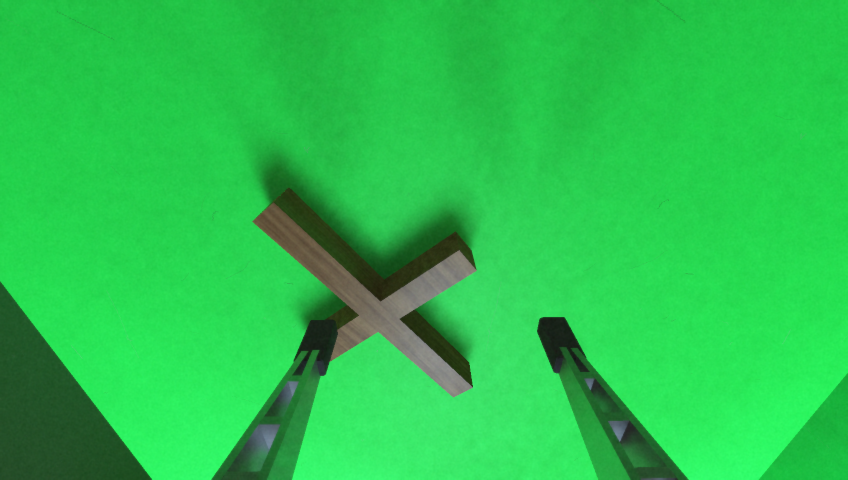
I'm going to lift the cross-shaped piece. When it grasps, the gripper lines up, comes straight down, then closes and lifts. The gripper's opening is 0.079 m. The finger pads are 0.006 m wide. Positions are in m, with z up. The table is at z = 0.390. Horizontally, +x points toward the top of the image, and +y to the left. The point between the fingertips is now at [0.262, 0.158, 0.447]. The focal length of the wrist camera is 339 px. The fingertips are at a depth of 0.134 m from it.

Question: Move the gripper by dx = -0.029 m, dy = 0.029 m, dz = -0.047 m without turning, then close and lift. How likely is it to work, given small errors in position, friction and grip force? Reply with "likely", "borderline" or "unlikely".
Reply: likely
